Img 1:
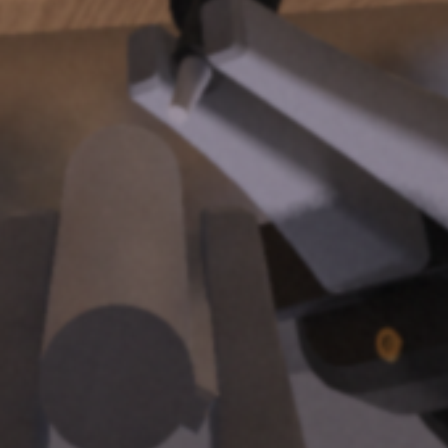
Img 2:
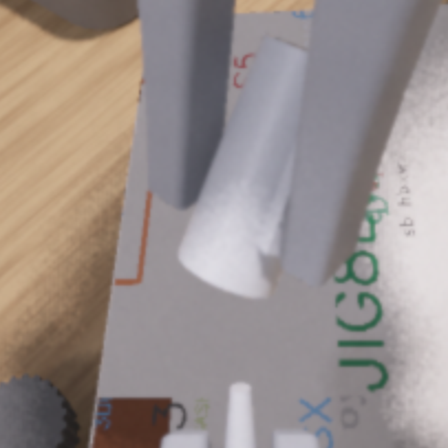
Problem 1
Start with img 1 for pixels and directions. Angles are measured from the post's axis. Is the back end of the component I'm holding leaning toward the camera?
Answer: Yes.
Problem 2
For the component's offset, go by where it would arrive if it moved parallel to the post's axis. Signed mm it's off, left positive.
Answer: 2.9 mm
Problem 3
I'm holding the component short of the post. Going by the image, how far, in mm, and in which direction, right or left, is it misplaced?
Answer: 2.9 mm, left
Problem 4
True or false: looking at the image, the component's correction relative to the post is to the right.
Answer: True
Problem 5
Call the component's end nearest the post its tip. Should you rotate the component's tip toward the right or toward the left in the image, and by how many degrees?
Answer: Toward the right, 12°
